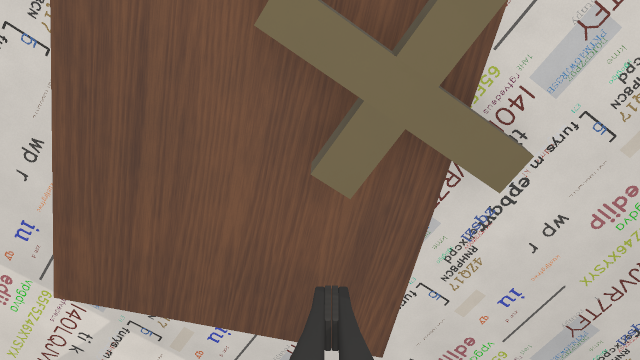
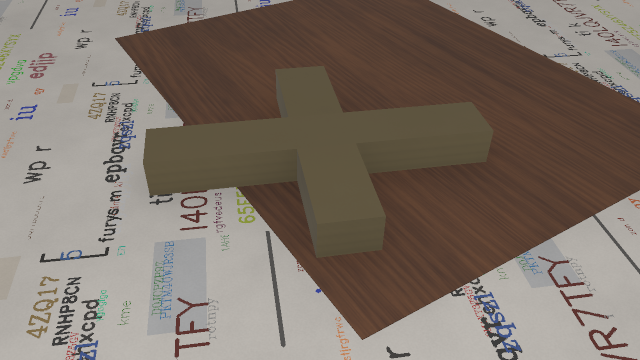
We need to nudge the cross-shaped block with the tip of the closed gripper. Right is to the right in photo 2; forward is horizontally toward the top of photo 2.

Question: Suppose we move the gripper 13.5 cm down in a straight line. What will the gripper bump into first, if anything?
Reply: Nothing
